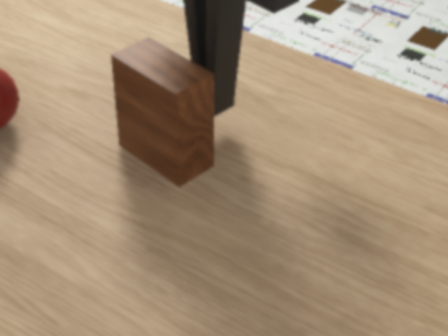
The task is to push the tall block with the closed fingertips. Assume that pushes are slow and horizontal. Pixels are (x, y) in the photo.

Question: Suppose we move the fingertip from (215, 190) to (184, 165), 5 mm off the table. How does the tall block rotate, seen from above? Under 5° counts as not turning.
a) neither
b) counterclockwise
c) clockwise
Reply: a
